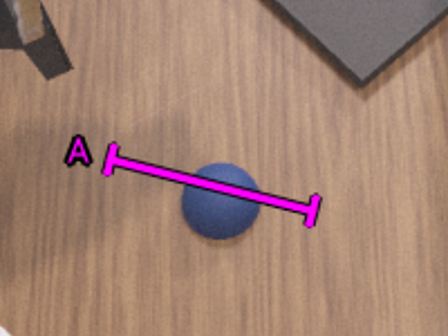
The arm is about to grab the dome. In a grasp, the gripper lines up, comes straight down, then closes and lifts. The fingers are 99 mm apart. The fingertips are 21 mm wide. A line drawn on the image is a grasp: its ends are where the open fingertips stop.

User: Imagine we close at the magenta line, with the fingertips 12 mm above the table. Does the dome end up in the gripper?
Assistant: No
